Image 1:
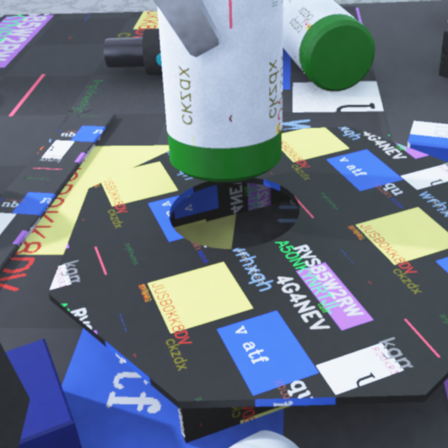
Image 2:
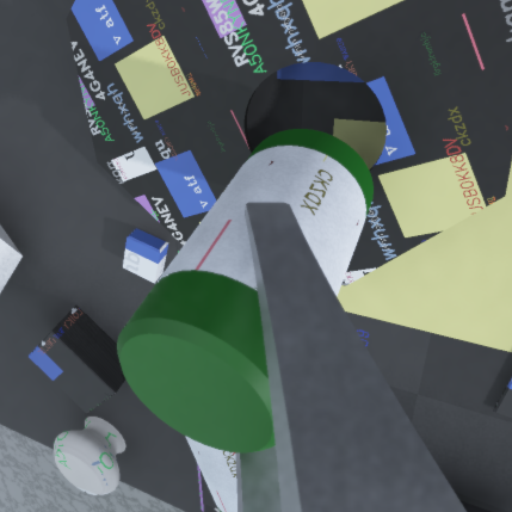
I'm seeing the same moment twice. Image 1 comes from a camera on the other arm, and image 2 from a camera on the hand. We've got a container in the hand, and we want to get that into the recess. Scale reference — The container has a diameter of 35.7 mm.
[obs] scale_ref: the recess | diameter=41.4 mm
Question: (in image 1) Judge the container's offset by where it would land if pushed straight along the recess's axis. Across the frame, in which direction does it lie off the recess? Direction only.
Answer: left

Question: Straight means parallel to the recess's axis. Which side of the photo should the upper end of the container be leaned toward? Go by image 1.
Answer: The left.

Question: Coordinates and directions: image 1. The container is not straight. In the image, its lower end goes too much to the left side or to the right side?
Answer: left

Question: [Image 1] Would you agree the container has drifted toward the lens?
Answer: No

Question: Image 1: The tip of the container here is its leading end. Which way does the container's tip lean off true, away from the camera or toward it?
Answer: Toward
